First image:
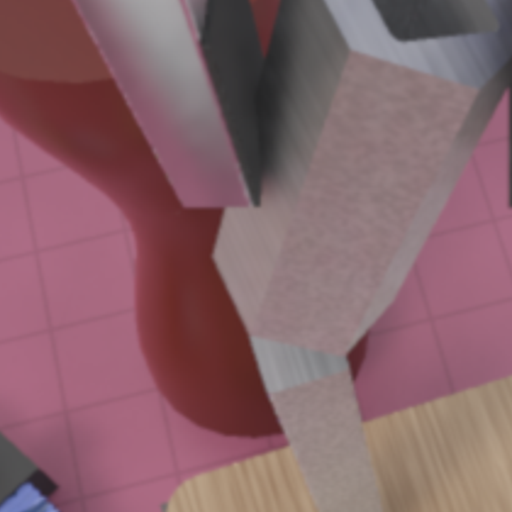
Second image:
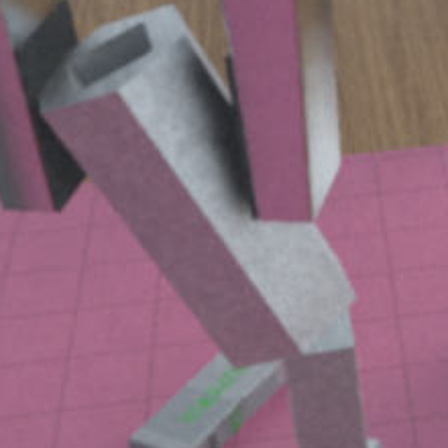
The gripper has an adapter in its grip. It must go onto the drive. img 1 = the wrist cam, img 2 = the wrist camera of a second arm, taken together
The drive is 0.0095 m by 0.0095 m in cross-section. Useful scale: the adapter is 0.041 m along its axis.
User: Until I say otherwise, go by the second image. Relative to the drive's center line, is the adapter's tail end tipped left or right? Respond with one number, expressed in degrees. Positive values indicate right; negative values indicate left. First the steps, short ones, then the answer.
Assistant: Leading end at [289, 315]
30 mm back along its center line: [161, 132]
If it were straight, that would be at [255, 107]
The difference has a component of 97.2 px left
At about 8.95 px/mm, that's 97.2 / 8.95 = 10.9 mm
Its tail end leans asin(10.9 / 30) = 21° that way, so its leading end points right
Final answer: -21
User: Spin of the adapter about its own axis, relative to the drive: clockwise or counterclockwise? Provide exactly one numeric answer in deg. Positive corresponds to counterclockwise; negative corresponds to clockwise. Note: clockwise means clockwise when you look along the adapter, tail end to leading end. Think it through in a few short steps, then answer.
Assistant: Across its leading end, its midline runs from [229, 350] to [348, 280]
Matched to the drive, that would run from [228, 345] to [350, 285]
So it's rolled about 8° counterclockwise
Final answer: 8
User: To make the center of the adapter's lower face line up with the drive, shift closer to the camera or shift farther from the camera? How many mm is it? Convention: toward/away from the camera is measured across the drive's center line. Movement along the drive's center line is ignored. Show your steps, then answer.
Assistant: The second image: leading end at [289, 315], drive at [315, 330]
The first image: leading end at [304, 280], drive at [297, 345]
Let g be the gap along the axis, d the offset away from the second image's camera, and s the offset to the right in the second image
s ≈ -3.0 mm
In the second image it looks 2.5 mm out along the axis: 0.8 g + 0.6 d + 0.01 s = 2.5
In the first image it looks 6.4 mm out along the axis: 0.46 g - 0.89 d = 6.4
Solving: g = 6.2 mm, d = -4.0 mm
Final answer: farther, 4.0 mm
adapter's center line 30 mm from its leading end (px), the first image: [382, 85]
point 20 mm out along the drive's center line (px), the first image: [266, 251]
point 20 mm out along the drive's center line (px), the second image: [296, 203]
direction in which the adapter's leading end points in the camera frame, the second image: [0.36, 0.72, 0.59]
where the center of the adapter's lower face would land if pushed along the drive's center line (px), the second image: [295, 352]
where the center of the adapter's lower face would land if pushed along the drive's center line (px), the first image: [312, 307]
